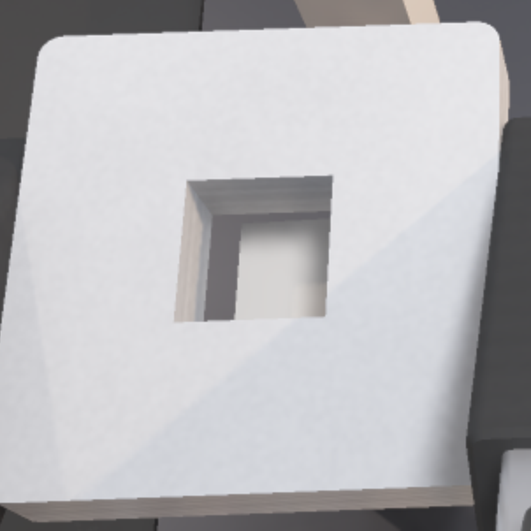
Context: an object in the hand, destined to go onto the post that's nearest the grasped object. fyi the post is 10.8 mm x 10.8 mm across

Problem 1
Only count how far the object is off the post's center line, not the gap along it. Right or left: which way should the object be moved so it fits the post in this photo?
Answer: right
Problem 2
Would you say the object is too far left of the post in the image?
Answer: Yes
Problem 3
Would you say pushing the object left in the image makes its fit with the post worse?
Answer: Yes
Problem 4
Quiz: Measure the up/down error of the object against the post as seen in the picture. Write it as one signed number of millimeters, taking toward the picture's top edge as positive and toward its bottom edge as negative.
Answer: -1.2 mm
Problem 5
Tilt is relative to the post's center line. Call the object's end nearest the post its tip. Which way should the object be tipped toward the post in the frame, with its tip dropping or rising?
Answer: dropping
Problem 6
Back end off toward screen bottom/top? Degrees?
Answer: Toward screen bottom, 2°
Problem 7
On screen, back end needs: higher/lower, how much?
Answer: Higher, 2°
